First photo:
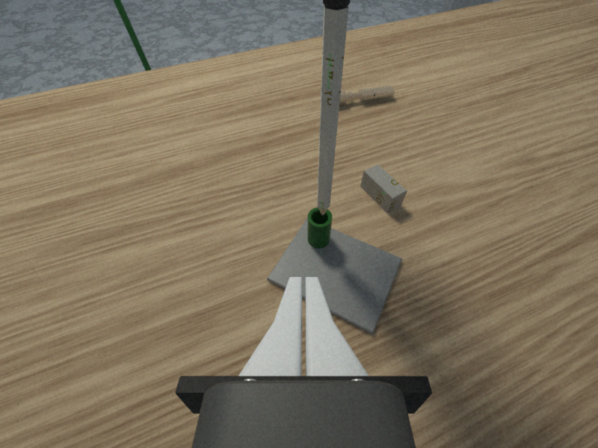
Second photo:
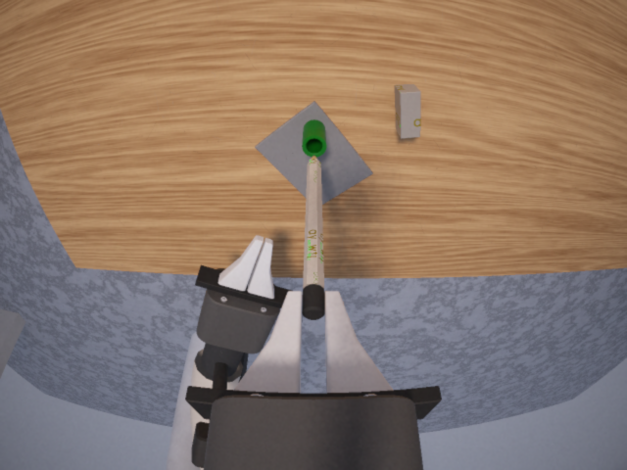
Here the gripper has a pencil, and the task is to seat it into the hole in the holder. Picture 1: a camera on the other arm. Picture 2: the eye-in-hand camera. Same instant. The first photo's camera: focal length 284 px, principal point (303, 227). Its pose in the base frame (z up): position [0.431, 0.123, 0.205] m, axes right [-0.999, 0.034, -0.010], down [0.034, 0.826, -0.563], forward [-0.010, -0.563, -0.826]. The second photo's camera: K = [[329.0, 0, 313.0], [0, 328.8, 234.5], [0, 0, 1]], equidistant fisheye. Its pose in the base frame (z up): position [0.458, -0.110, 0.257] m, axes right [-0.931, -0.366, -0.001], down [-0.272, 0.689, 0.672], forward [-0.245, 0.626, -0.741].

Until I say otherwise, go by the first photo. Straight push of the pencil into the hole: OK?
No. Shift the pencil 1.9 mm to the left and 3.8 mm away from the viewer. Then slide it straight in.
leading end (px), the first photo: (322, 215)
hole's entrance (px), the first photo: (320, 216)
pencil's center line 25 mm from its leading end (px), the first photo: (324, 192)
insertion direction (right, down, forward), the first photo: [0.01, 0.56, 0.83]
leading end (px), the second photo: (314, 155)
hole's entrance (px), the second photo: (314, 146)
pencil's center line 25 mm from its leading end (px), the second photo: (314, 172)
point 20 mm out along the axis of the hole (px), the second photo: (314, 159)
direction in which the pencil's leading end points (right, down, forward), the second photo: [0.00, -0.67, 0.75]
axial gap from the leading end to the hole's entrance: 7.0 mm
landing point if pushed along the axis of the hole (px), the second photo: (314, 151)
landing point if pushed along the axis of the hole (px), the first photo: (322, 220)
